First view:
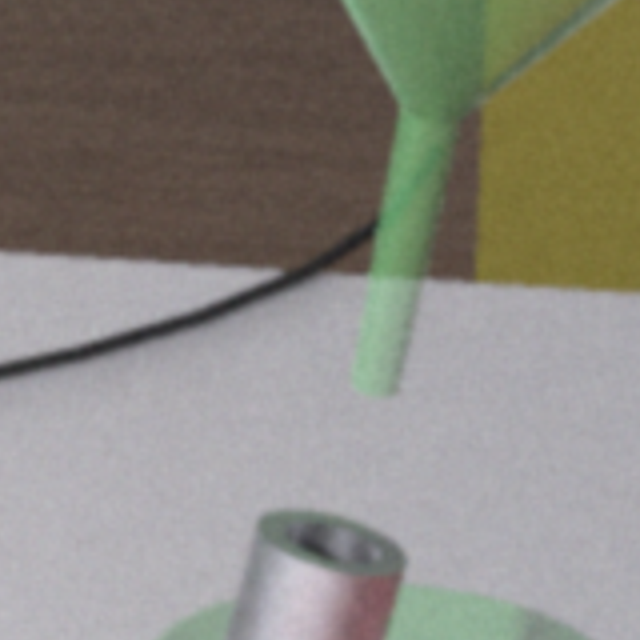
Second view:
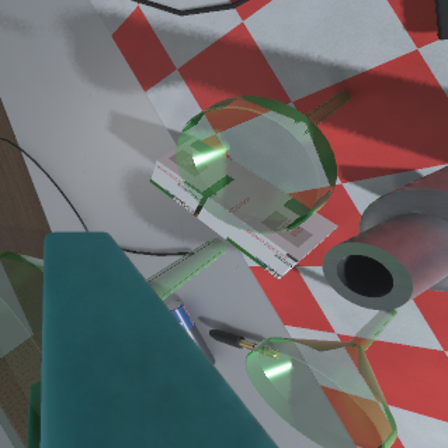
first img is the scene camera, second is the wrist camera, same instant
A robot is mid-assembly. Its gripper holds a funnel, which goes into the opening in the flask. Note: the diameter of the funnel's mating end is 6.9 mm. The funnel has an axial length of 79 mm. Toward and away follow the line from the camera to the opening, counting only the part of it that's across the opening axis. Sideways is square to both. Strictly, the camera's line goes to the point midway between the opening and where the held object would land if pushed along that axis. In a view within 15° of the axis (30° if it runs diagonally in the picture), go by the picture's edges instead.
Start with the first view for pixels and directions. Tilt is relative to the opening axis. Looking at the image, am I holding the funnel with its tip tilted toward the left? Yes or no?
No
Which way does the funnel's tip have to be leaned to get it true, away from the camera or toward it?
Toward
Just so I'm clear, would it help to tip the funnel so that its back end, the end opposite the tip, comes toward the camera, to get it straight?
No
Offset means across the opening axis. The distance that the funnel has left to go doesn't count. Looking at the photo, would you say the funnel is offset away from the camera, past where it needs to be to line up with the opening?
Yes
